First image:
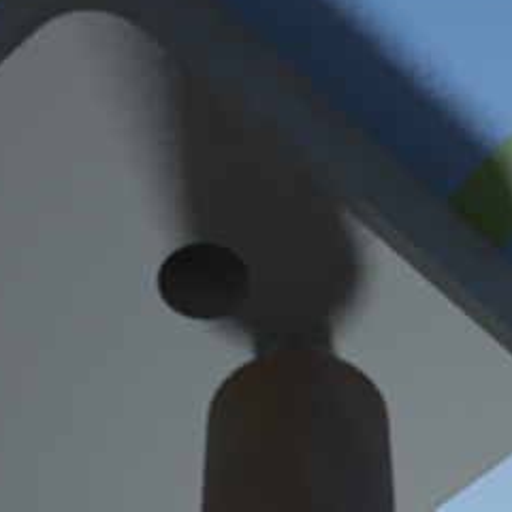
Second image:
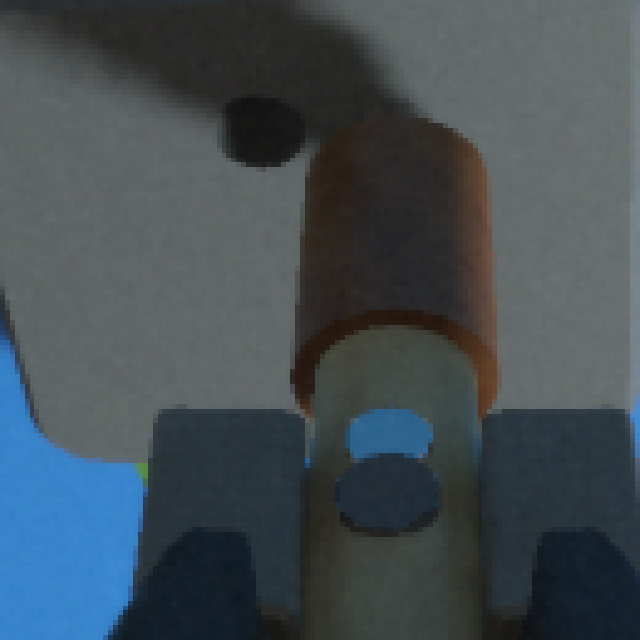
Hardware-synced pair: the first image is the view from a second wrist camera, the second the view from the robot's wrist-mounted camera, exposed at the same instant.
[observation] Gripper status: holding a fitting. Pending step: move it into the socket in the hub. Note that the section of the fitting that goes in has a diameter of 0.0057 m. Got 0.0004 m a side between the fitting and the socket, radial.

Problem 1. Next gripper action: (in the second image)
Shift the fitting 0.96 cm left and 0.08 cm to the far side. Then slide it straight in.
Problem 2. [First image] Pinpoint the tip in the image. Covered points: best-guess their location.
[297, 367]
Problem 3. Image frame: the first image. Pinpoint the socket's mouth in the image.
[204, 282]
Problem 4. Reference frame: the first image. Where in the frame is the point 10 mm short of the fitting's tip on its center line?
[298, 465]
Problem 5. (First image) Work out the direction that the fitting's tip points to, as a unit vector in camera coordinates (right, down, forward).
[0.01, -0.42, 0.91]
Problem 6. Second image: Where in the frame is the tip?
[398, 132]
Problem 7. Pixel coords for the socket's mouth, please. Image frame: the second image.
[259, 133]
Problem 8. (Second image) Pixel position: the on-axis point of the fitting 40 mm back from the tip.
[393, 593]
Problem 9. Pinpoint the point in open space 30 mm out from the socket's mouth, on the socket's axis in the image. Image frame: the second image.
[229, 456]
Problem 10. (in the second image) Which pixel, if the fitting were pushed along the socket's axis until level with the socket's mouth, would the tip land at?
[398, 130]
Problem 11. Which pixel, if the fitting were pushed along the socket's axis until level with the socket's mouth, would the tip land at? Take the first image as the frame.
[297, 365]
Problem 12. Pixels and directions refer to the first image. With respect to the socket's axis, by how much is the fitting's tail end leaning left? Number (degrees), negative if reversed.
0.1
